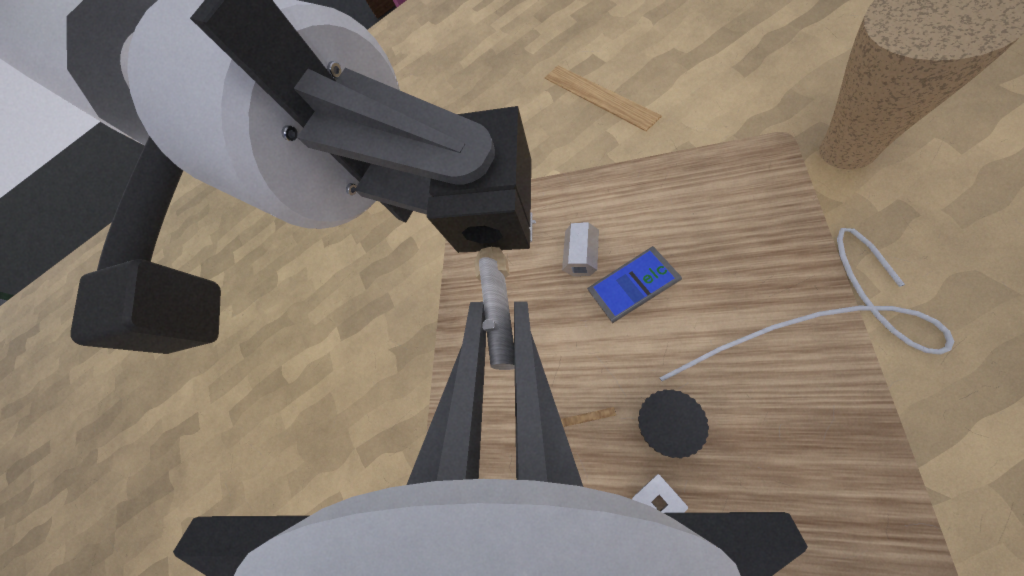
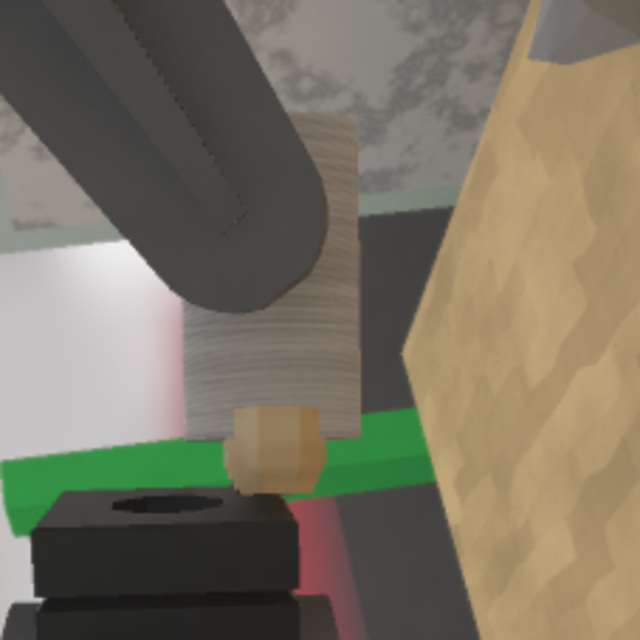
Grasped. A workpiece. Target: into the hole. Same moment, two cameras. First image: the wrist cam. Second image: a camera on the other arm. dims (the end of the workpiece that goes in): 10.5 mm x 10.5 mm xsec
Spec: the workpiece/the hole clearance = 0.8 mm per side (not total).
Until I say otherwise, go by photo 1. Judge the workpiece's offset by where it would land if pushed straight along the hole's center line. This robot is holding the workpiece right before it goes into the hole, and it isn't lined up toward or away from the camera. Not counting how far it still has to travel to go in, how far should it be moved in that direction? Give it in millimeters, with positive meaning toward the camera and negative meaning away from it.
+11.3 mm
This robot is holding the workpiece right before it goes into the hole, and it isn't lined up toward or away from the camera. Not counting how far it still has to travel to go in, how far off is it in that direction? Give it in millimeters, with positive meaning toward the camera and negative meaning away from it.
-11.3 mm
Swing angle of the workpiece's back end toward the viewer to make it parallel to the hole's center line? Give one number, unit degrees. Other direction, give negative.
-2.3
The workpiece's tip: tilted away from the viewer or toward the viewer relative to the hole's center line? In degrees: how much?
Away, 2.3°
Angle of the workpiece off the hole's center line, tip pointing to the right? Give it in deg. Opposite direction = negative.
-9.1
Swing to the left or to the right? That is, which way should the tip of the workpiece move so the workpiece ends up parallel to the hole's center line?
Right
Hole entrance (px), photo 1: (482, 235)
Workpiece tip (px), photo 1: (490, 251)
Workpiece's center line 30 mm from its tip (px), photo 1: (500, 337)
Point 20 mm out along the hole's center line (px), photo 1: (478, 296)
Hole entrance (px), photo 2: (167, 503)
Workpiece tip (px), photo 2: (274, 494)
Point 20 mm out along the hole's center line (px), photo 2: (160, 314)
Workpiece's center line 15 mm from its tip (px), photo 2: (271, 354)
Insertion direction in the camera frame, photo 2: [0.03, 0.97, 0.22]
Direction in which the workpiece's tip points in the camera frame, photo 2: [0.02, 1.00, 0.06]
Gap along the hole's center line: 0.08 cm
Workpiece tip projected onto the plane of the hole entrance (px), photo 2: (274, 501)
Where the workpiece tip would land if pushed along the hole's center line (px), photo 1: (490, 249)
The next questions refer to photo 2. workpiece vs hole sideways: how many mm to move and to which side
11.7 mm, left
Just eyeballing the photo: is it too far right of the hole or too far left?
It's too far right.
